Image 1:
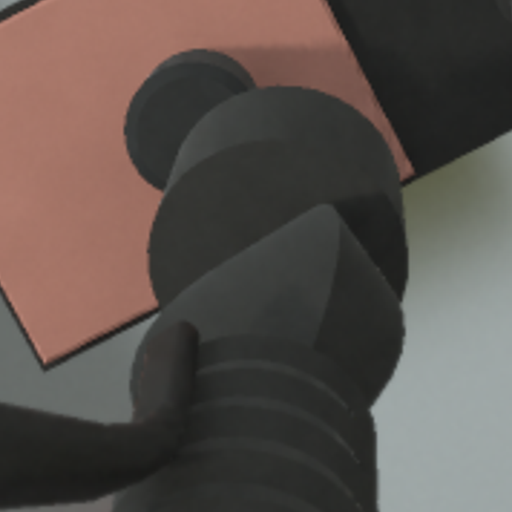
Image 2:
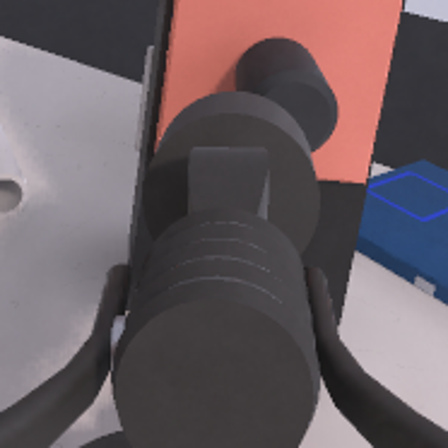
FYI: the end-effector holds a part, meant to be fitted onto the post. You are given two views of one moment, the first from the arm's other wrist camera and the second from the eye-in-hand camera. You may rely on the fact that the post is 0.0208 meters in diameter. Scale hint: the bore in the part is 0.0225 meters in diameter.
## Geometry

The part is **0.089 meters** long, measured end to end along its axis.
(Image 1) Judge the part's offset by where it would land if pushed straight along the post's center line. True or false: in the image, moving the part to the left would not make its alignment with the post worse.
True
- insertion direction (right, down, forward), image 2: [-0.08, -0.27, 0.96]
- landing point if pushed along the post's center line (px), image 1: (283, 182)
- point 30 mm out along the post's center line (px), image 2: (318, 180)
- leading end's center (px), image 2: (233, 167)

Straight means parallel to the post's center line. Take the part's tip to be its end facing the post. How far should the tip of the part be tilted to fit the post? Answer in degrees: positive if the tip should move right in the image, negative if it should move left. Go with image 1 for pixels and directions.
-4°

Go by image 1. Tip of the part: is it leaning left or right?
Right.
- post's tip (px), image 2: (293, 118)
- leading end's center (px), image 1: (285, 194)
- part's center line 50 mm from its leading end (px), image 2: (225, 258)

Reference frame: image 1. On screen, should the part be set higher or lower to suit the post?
higher

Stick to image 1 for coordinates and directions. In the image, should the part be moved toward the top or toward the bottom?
Top
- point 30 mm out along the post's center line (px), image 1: (182, 168)
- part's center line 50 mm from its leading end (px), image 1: (262, 380)
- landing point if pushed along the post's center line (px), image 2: (229, 148)

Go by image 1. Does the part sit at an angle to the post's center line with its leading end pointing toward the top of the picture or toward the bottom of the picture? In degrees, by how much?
up, 11 degrees

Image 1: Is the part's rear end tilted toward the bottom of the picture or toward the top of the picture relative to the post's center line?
down
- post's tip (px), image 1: (193, 133)

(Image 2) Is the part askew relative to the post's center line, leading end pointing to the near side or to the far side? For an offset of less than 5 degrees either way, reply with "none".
far side

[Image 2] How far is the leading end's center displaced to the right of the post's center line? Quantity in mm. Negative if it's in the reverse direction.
-15

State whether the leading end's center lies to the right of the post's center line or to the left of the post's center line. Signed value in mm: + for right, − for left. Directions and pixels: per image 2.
-15
